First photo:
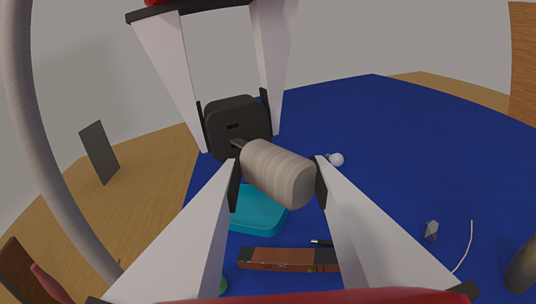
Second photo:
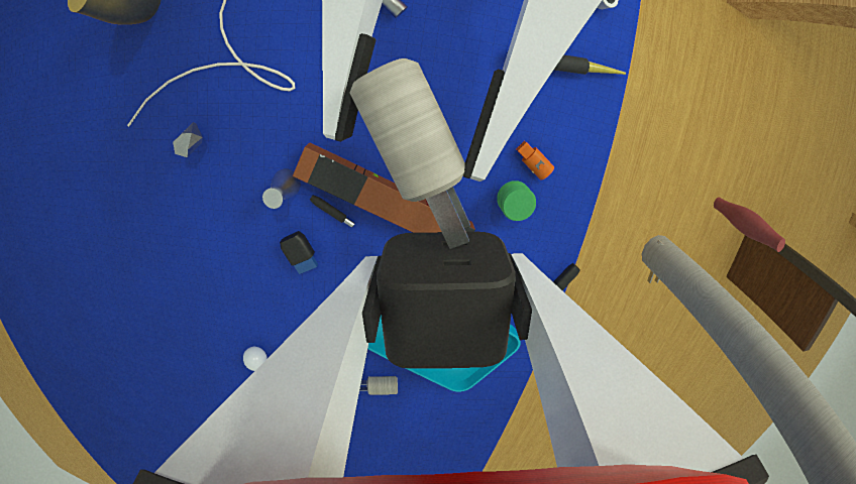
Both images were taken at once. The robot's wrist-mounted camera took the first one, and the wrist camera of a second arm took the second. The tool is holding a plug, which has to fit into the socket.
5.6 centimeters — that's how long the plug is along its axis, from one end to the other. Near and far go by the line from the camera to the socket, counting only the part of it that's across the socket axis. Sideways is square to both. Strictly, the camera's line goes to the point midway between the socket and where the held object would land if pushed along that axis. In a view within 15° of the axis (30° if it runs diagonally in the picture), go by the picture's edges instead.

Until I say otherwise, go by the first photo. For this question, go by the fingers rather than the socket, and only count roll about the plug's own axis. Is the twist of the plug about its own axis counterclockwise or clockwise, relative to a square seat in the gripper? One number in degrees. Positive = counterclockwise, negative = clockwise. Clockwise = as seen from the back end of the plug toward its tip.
-1

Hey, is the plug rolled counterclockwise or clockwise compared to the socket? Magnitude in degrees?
6° clockwise

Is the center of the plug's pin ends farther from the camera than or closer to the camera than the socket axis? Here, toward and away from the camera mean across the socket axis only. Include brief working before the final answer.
The first photo: tip at [234, 149], socket at [235, 136]
The second photo: tip at [461, 237], socket at [455, 252]
Let g be the gap along the axis, d the offset away from the first photo's camera, and s the offset to the right in the first photo
s ≈ -3.7 mm
In the first photo it looks 6.6 mm out along the axis: 0.37 g + 0.93 d + 0.03 s = 6.6
In the second photo it looks 4.8 mm out along the axis: 0.89 g + 0.44 d - 0.13 s = 4.8
Solving: g = 1.6 mm, d = 6.6 mm
So: Farther

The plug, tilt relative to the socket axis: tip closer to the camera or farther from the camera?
Closer

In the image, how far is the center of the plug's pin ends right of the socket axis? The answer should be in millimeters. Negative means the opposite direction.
-3.7

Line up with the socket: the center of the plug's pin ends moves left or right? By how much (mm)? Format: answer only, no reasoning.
3.7 mm right

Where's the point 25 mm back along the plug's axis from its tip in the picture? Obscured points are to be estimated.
[260, 163]

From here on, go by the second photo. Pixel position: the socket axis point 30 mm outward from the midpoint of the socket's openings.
[455, 152]

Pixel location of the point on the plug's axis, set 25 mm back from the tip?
[427, 165]

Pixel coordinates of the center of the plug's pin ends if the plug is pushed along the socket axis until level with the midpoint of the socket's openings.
[461, 241]

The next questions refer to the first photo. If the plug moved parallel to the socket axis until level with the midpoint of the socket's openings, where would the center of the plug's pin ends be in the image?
[234, 148]
